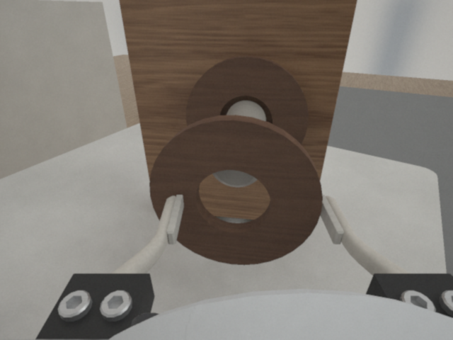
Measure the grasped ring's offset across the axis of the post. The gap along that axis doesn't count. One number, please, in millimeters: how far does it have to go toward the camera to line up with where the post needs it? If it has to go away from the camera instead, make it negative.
+9.5 mm
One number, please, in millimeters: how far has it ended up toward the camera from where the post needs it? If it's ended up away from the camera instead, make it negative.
-9.5 mm
